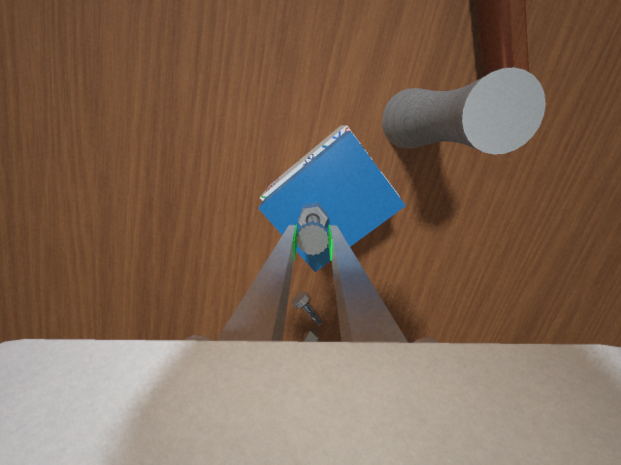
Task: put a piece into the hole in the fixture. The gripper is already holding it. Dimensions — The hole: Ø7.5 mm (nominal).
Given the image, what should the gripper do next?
It's lined up and straight, so guide it straight in.
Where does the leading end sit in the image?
[312, 220]
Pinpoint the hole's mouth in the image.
[312, 220]
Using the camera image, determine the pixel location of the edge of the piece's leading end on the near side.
[312, 215]
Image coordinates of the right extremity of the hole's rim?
[319, 220]
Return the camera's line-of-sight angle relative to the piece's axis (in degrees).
16°
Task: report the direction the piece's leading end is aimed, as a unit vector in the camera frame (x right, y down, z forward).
[0.01, -0.31, 0.95]
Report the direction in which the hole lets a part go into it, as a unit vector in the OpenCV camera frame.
[0.01, -0.31, 0.95]
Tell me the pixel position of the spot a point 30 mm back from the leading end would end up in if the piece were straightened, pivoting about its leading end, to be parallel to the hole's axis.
[312, 239]
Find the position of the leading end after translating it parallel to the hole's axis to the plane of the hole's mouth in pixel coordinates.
[312, 220]
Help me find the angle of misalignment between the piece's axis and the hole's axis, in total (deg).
0°
